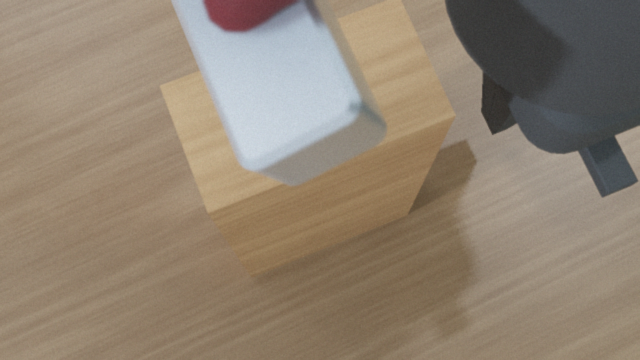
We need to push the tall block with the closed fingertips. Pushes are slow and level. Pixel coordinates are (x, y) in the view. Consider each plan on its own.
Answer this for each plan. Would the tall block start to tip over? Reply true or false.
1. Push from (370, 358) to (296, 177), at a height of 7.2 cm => true
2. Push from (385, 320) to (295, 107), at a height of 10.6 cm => true
